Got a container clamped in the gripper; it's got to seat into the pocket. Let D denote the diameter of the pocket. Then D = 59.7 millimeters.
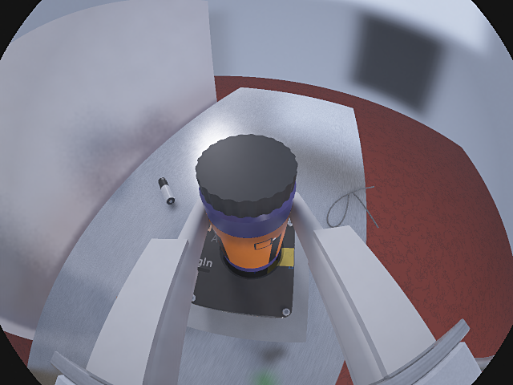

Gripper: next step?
It's lined up and straight, so slide it straight in.
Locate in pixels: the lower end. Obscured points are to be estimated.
(251, 245)
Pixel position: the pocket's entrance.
(251, 248)
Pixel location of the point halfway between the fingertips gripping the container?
(248, 206)
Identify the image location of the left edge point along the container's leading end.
(224, 246)
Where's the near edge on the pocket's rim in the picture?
(253, 277)
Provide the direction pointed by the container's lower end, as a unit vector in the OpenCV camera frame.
[0.00, 0.65, 0.76]
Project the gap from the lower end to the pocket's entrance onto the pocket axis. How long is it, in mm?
Hard to tell at this size: roughly 2 to 21 mm. A closer look would settle it.
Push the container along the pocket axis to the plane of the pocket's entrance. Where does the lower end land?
(251, 248)
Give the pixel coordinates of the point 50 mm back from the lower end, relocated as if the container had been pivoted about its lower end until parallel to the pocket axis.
(249, 216)
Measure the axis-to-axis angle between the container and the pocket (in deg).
0.2 degrees
